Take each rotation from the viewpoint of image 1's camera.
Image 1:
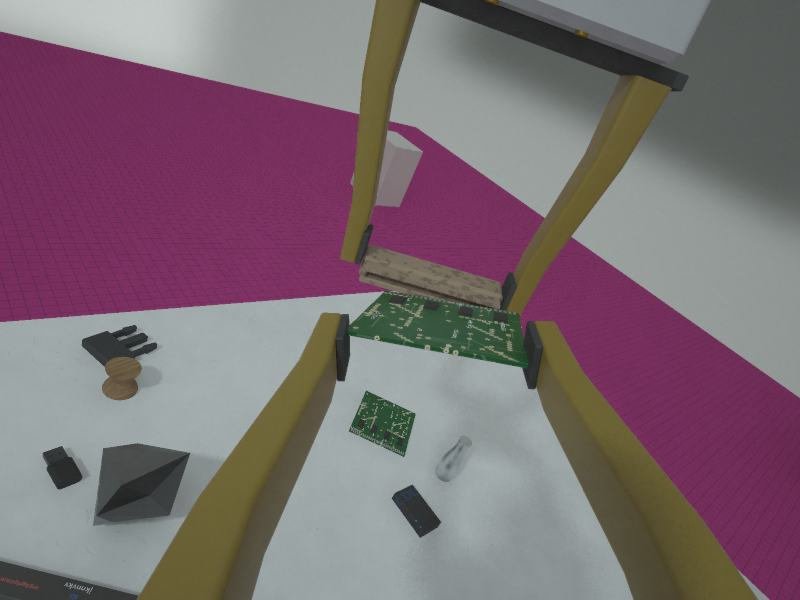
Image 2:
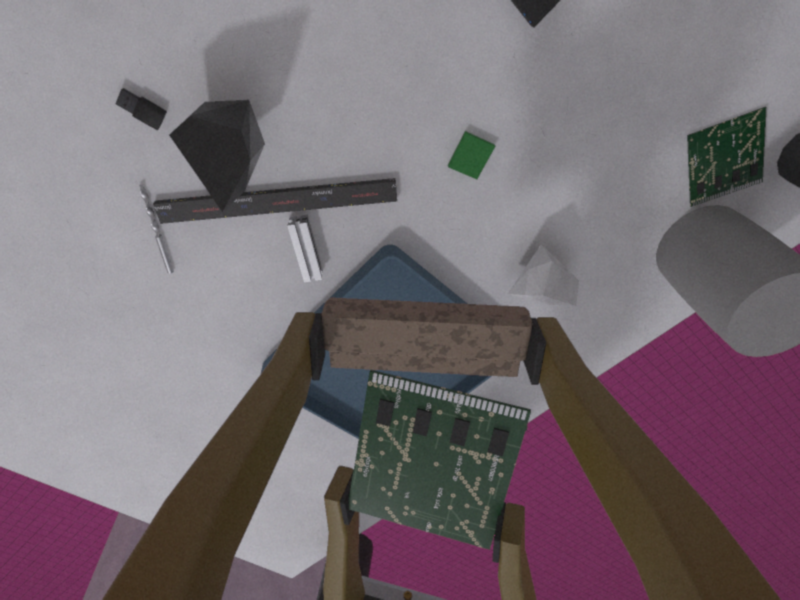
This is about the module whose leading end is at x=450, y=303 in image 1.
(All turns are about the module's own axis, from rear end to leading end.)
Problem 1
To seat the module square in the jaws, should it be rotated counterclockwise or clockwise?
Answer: Counterclockwise
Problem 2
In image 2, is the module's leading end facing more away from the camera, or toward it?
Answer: Toward
